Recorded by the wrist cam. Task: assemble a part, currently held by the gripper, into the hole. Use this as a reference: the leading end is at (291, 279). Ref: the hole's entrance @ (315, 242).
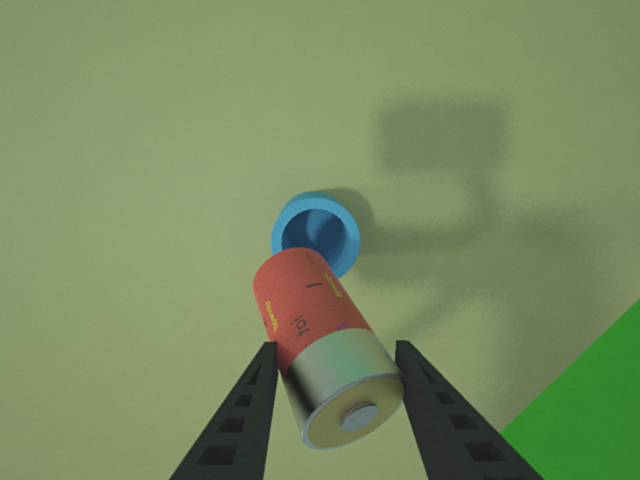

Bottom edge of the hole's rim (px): (315, 275)
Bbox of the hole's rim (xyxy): [281, 208, 349, 275]
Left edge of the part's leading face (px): (252, 289)
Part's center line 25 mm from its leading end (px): (312, 321)
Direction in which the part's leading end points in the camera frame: [-0.37, -0.52, 0.77]
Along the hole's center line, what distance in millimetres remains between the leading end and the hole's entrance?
Unclear from nearly end-on: probably 23 to 41 mm. A look from the side would settle it.
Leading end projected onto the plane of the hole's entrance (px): (293, 259)
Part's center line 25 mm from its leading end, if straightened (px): (288, 304)
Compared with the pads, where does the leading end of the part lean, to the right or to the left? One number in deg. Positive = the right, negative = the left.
-21
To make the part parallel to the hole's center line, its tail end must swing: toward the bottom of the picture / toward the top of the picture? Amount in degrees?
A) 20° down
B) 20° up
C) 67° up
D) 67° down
B
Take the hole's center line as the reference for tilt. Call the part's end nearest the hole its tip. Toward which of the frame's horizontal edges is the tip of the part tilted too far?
Toward the top edge
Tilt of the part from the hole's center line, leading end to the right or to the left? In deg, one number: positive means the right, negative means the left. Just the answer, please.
-19
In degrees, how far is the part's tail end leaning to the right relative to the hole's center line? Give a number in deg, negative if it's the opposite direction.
19
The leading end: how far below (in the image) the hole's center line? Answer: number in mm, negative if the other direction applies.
8.6
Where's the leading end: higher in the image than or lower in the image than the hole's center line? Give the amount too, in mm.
8.6 mm lower
